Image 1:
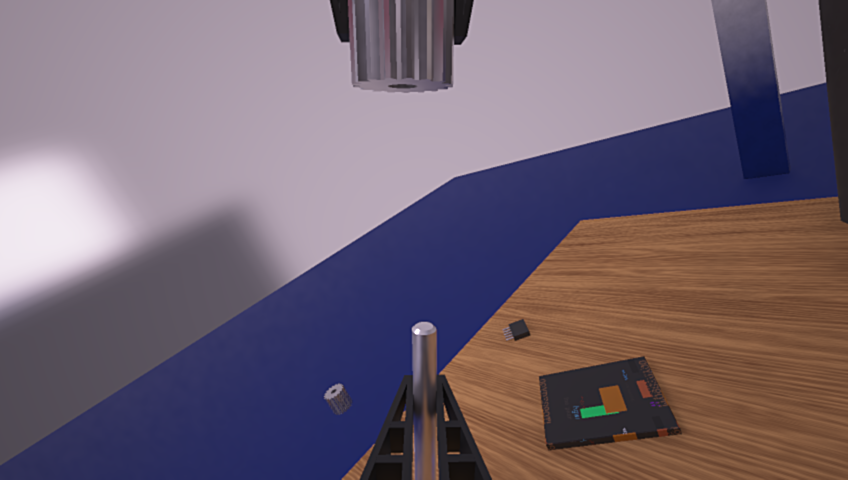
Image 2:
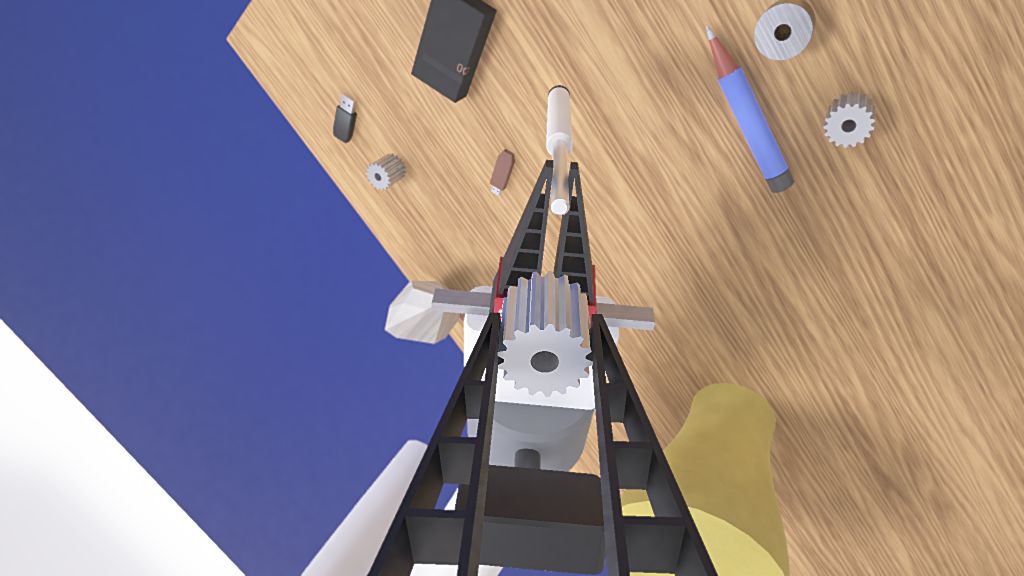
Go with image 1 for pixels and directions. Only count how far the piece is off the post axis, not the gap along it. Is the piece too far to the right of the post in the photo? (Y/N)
N
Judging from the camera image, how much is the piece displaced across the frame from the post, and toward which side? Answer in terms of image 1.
4.5 mm toward the left
